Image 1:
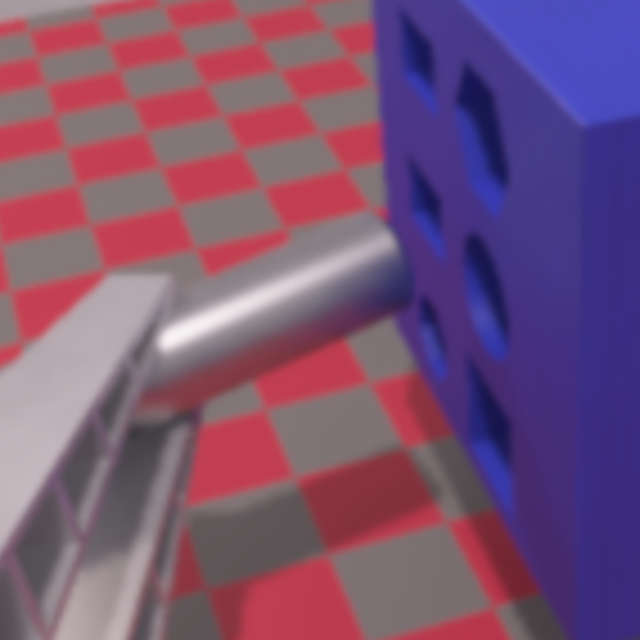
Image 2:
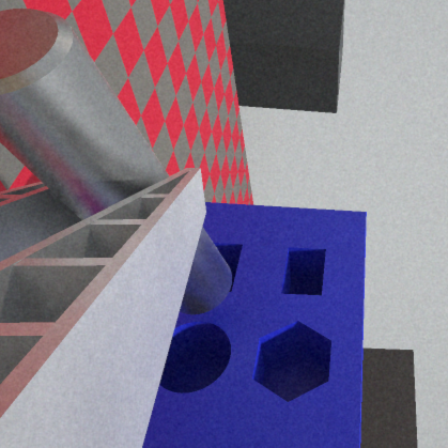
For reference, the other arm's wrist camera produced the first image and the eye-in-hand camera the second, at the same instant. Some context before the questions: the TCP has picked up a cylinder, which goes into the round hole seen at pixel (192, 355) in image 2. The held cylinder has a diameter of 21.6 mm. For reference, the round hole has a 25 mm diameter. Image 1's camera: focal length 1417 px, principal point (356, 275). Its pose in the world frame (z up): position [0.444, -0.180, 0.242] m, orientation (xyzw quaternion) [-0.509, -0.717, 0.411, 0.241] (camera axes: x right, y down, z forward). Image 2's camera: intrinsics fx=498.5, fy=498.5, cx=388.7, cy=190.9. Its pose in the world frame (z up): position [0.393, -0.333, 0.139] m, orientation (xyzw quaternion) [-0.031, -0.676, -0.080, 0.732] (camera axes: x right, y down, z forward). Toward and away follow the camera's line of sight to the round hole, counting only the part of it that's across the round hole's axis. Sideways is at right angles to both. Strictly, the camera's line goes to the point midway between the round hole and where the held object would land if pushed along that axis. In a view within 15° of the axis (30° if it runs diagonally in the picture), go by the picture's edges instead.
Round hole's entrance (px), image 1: (485, 296)
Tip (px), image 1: (392, 257)
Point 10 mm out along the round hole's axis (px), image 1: (435, 307)
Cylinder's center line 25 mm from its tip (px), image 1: (279, 307)
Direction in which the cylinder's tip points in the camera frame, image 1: [0.88, -0.39, 0.27]
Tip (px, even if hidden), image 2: (201, 285)
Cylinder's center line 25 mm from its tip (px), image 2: (174, 253)
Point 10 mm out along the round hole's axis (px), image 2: (186, 341)
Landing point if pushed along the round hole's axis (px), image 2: (207, 304)
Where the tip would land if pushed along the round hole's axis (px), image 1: (451, 244)
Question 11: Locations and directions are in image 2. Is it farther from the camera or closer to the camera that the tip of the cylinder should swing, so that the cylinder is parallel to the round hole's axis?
Closer
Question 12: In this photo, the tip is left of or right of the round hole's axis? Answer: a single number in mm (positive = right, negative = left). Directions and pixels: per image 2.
9.8
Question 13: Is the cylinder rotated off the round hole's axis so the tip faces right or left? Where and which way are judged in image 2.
Right
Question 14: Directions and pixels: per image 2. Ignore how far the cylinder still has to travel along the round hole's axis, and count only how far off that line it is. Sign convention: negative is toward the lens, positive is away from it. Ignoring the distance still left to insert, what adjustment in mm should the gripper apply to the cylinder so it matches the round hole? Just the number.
-16.6
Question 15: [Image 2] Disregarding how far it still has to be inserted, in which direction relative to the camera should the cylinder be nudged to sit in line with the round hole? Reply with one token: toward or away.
toward
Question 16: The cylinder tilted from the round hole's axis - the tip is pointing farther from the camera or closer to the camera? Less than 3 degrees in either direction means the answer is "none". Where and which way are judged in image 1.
Farther
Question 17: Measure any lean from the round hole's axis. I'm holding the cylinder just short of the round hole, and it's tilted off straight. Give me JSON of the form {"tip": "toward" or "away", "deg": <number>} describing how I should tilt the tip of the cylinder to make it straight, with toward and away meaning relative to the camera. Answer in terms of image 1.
{"tip": "toward", "deg": 5}
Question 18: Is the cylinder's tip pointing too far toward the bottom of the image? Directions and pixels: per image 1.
No
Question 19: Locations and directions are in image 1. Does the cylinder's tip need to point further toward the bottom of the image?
Yes
